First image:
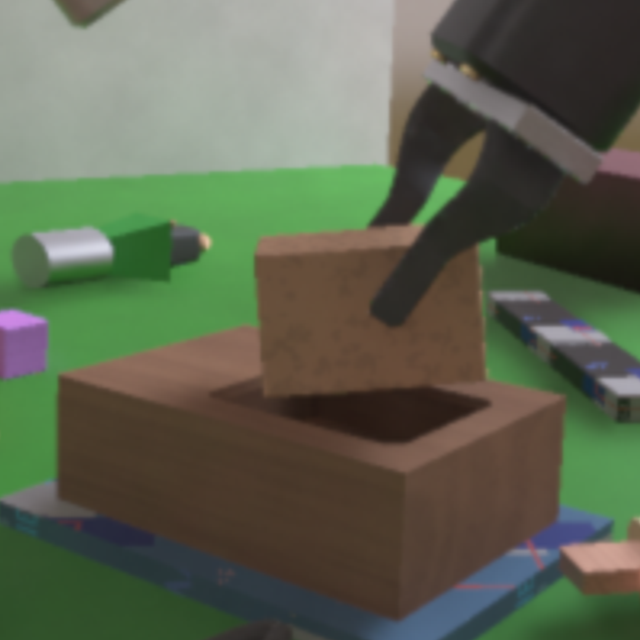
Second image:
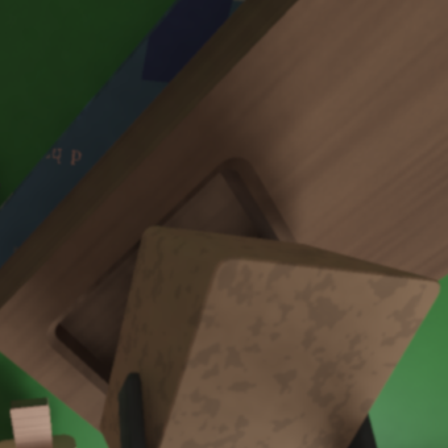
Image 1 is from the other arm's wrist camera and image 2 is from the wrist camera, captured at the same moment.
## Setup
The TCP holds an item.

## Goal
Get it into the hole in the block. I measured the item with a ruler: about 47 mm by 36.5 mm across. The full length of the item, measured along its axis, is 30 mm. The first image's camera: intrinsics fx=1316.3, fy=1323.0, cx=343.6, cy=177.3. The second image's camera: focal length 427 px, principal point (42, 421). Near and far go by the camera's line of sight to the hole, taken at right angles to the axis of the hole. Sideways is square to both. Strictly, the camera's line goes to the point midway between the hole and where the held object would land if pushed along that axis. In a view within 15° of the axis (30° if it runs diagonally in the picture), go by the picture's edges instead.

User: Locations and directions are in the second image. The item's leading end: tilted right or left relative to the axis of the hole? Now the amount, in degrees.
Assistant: left, 7°

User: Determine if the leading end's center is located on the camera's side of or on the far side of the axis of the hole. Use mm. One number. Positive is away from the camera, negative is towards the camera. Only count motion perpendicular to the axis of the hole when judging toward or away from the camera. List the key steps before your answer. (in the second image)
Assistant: The second image: leading end at (195, 347), hole at (182, 316)
The first image: leading end at (372, 371), hole at (350, 398)
Let g be the gap along the axis, d the offset away from the second image's camera, and s the offset to the right in the second image
s ≈ -1.8 mm
In the second image it looks 7.1 mm out along the axis: 0.53 g + 0.85 d + 0.01 s = 7.1
In the first image it looks 6.2 mm out along the axis: 0.96 g + 0.23 d + 0.18 s = 6.2
Solving: g = 5.6 mm, d = 4.9 mm
Answer: 4.9

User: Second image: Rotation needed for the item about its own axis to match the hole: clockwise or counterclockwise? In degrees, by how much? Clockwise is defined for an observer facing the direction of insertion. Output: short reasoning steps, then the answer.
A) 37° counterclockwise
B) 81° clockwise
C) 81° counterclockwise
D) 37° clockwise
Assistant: Across its leading end, its midline runs from (167, 434) to (231, 234)
Matched to the hole, that would run from (117, 416) to (285, 267)
So it's rolled about 37° counterclockwise
Answer: D

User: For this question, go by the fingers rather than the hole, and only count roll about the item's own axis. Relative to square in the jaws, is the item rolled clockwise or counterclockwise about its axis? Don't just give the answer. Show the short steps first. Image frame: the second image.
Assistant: Across its leading end, its midline runs from (167, 434) to (231, 234)
Square in the fingers, that would run from (174, 434) to (222, 234)
So it's rolled about 5° clockwise
Answer: clockwise

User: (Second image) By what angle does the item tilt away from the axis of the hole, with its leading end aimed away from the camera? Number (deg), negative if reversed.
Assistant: 2

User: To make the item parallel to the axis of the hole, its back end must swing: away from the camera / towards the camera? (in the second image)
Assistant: away
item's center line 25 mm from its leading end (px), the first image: (364, 258)
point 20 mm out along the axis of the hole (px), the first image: (354, 309)
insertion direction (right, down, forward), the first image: [-0.04, 0.99, 0.13]
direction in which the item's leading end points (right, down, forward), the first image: [0.07, 0.99, 0.07]
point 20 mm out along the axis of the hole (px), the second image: (216, 360)
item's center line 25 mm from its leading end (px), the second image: (257, 401)
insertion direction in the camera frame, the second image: [-0.06, -0.61, 0.79]
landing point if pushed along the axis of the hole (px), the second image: (187, 336)
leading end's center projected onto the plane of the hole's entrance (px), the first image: (371, 395)

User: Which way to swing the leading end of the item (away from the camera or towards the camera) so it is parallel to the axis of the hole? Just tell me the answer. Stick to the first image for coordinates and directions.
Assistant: away

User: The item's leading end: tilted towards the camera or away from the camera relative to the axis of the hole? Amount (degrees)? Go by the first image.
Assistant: towards, 3°

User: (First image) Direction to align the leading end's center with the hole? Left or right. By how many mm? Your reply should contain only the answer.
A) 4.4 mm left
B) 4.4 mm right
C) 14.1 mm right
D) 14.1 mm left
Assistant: A

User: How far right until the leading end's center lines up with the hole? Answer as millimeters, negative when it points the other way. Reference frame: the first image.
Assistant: -4.4
